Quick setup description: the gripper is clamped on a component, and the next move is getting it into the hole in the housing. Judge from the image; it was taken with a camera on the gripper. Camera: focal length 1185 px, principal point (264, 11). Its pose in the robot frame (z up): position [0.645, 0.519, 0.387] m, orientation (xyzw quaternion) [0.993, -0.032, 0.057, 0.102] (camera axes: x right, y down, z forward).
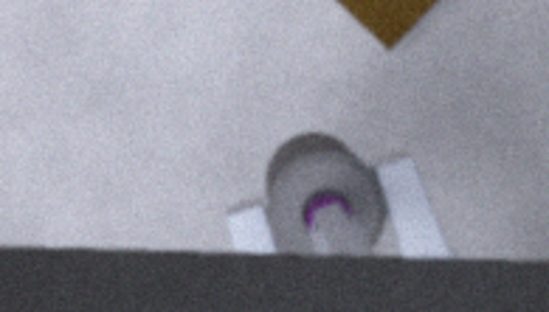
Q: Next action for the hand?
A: It's lined up and straight, so push it straight in.
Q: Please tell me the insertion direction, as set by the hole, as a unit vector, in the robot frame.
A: [0.10, -0.24, -0.97]
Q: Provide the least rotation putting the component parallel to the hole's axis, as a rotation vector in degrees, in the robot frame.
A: [0, 0, 0]
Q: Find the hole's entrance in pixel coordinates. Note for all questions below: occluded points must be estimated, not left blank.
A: (327, 213)
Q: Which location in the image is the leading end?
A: (328, 216)
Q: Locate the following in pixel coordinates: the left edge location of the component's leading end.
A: (310, 216)
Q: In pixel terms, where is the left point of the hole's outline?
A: (303, 213)
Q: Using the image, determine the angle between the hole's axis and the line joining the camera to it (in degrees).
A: 9
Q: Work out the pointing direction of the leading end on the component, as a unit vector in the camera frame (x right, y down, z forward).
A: [-0.01, 0.03, 1.00]
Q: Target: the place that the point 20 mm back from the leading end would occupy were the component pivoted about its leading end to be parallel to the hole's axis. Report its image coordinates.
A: (334, 229)
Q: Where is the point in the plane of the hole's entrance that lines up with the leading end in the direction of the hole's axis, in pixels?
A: (327, 213)
